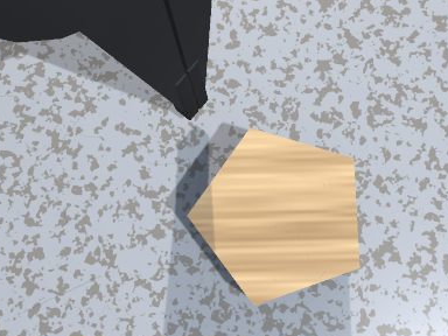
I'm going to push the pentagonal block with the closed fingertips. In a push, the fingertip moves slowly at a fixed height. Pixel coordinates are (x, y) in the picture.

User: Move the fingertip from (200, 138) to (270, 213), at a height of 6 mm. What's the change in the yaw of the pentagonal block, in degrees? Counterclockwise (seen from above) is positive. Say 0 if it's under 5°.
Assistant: 0
